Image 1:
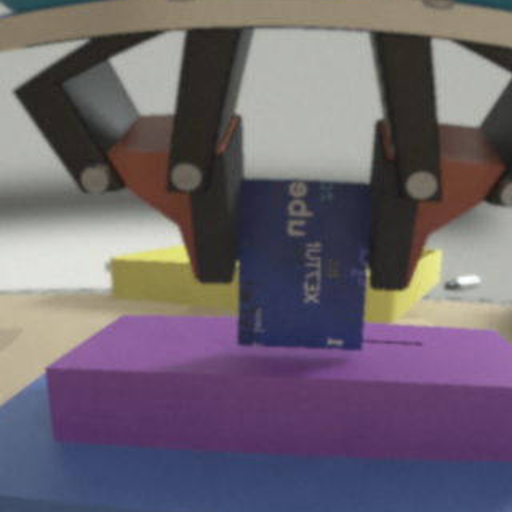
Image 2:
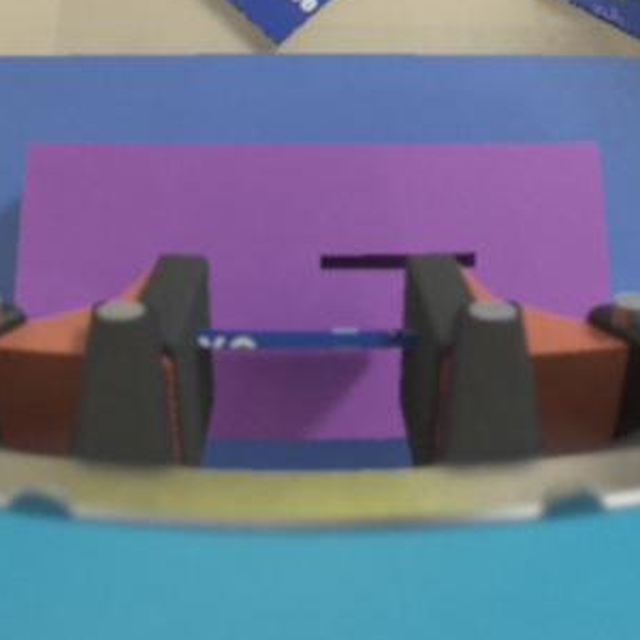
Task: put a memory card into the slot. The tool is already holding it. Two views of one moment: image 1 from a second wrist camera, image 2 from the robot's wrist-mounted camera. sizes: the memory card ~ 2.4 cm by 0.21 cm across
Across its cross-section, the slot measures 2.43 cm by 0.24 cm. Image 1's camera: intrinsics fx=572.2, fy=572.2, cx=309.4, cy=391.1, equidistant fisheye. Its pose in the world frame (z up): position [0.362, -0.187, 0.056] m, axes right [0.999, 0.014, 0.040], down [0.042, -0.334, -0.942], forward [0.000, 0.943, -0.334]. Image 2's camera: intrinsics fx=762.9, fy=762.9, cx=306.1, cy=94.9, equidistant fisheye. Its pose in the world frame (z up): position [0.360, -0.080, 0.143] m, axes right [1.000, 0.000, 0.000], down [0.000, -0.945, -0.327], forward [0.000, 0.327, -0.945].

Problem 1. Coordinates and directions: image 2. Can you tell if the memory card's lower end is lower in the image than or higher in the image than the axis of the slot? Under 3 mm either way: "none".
Lower

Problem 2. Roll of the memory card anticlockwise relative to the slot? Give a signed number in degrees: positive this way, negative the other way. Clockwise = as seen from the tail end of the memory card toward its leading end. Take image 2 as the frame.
0

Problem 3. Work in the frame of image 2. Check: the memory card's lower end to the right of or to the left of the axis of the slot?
Left

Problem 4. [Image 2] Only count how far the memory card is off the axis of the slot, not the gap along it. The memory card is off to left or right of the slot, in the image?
Left
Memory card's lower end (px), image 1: [300, 346]
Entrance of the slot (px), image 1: [367, 341]
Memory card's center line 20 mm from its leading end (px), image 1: [303, 243]
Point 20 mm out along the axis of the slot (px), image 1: [373, 248]
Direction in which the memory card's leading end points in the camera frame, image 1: [-0.04, 0.94, 0.33]
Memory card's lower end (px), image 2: [306, 342]
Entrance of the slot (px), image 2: [398, 261]
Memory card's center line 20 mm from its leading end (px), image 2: [306, 340]
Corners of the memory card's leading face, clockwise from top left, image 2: [226, 334], [386, 334], [387, 348], [226, 348]
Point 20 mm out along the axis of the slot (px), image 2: [417, 243]
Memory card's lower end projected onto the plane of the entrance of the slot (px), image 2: [306, 342]
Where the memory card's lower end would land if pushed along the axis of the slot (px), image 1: [299, 353]

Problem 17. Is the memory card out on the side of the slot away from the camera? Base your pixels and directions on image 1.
No
